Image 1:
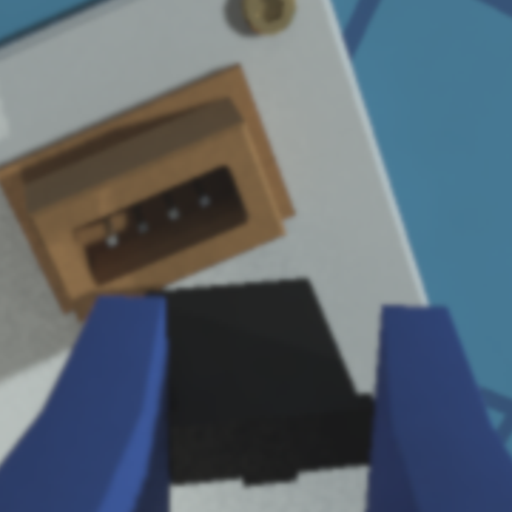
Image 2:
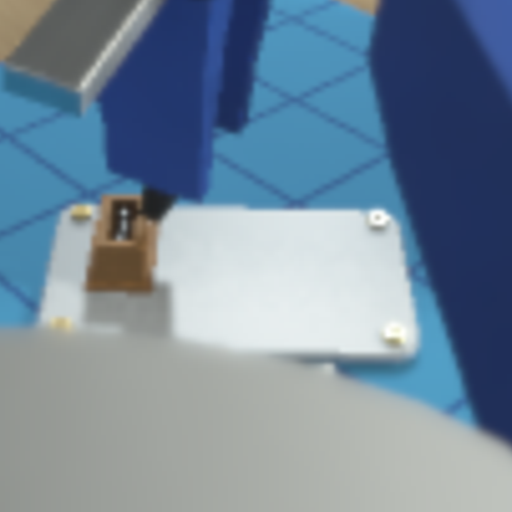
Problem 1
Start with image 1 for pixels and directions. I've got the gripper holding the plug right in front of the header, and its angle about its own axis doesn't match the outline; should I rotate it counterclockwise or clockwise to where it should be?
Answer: Rotate it 20° counterclockwise.
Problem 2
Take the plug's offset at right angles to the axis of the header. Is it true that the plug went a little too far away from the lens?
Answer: Yes
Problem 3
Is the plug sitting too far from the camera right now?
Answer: Yes
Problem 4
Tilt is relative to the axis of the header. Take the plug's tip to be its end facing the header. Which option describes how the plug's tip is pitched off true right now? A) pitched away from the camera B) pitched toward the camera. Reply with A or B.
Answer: B
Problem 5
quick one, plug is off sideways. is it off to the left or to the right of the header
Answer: to the right
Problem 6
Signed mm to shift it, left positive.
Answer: 3.0 mm
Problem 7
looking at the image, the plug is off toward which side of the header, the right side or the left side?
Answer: the right side
